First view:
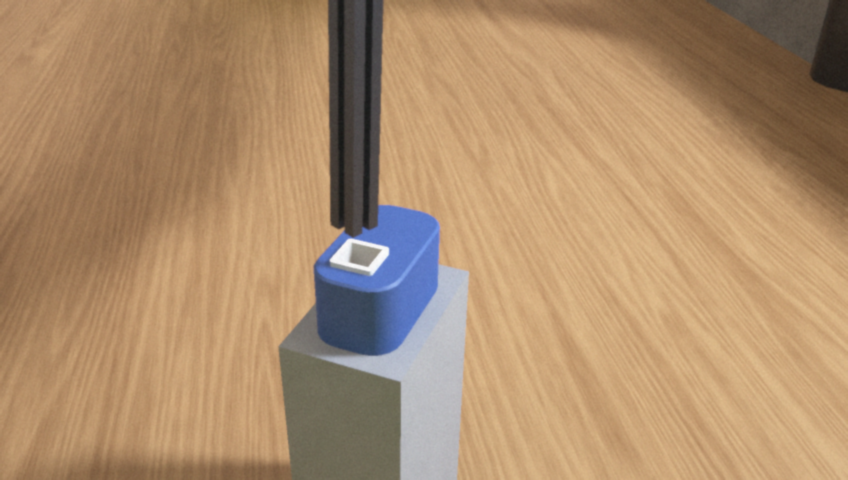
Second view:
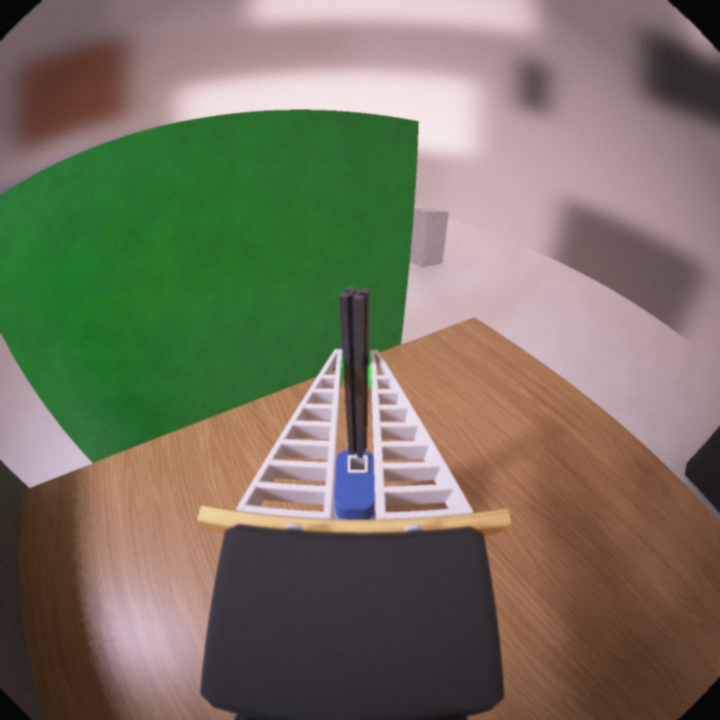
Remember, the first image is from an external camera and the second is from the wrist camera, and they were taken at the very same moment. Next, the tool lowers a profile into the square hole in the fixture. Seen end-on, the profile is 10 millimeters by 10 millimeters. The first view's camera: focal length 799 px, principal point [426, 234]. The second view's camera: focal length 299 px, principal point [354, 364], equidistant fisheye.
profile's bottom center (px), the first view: [354, 225]
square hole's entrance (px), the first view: [359, 254]
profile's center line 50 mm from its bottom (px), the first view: [355, 63]
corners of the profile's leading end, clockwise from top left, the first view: [330, 225], [355, 213], [377, 226], [353, 238]
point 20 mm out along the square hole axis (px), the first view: [357, 198]
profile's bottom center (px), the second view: [358, 450]
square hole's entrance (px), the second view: [357, 463]
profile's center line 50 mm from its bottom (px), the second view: [357, 403]
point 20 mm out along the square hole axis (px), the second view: [358, 448]
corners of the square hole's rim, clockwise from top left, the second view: [350, 457], [365, 457], [365, 470], [350, 469]
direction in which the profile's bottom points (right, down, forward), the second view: [0.02, 0.75, 0.66]
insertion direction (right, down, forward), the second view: [-0.01, 0.77, 0.64]
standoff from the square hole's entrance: 12 mm
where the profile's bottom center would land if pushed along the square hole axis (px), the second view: [357, 460]
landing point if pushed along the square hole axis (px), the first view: [355, 259]
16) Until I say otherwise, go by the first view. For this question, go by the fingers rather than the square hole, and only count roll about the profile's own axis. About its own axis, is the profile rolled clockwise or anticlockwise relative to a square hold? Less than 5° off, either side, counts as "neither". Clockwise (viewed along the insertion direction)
clockwise
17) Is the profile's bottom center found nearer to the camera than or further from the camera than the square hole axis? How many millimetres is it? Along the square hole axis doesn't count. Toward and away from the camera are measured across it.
nearer, 3 mm
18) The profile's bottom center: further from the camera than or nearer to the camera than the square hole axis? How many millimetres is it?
nearer, 3 mm
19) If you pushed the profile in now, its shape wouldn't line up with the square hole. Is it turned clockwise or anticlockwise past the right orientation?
It's turned clockwise past it.
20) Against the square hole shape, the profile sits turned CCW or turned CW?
CW
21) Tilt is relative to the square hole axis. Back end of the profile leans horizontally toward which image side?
Right
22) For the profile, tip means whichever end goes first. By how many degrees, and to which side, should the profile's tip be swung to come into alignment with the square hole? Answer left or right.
2.0 degrees, right
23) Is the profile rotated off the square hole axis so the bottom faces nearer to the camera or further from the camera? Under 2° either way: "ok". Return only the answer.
ok
